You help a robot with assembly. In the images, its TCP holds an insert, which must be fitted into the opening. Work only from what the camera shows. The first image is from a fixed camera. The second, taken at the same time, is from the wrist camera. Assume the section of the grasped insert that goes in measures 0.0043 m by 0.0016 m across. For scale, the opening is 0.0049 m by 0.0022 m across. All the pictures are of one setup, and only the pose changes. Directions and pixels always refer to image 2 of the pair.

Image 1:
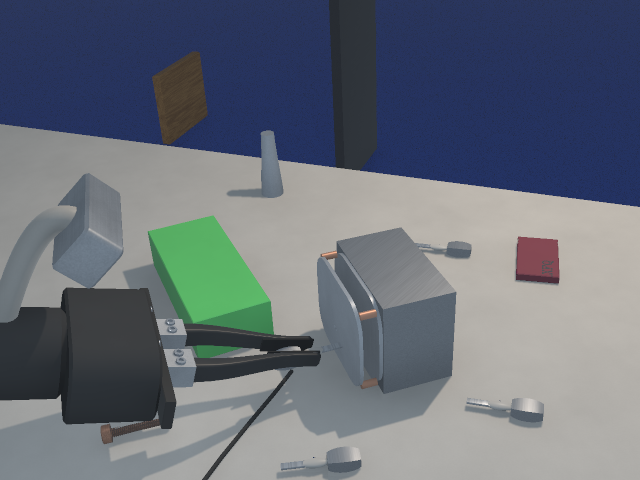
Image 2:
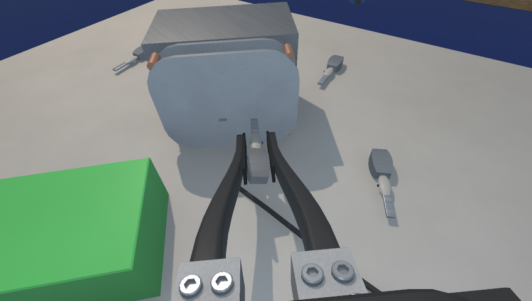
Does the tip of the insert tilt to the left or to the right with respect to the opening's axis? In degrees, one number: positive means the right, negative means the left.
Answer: 0
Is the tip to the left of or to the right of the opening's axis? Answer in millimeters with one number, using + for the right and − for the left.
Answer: +19

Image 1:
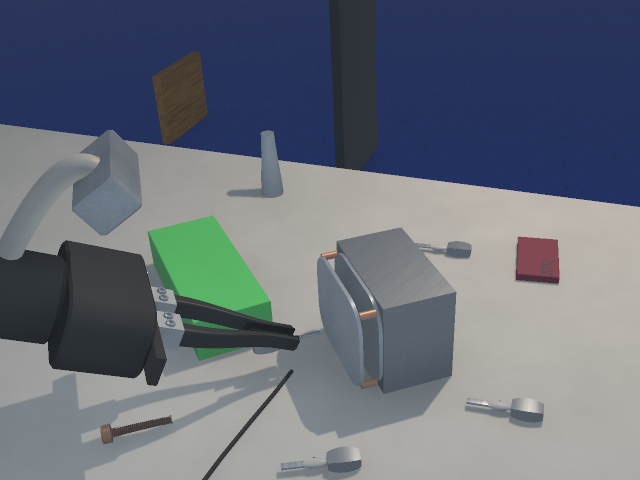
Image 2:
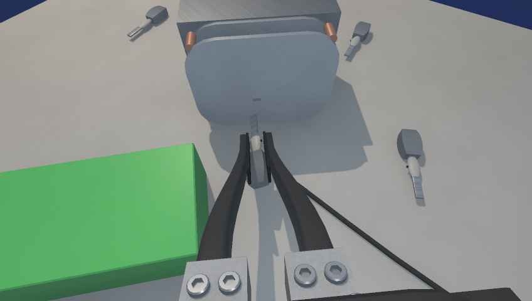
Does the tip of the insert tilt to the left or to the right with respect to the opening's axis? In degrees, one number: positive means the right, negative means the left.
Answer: 0
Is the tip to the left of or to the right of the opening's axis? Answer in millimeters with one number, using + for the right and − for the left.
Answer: -3

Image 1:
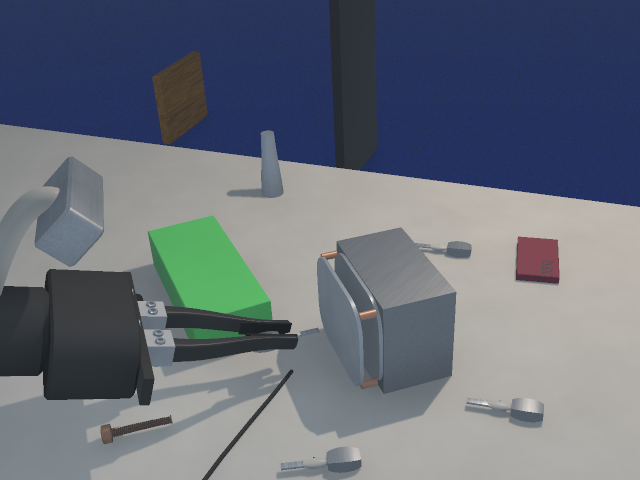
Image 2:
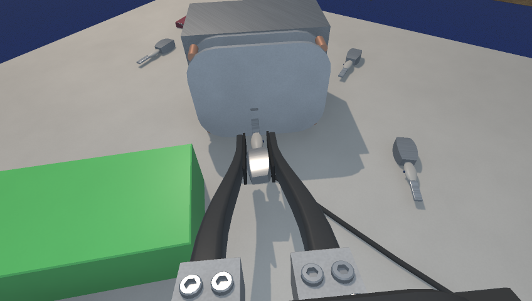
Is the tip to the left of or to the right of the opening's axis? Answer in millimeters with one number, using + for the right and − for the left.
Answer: 0
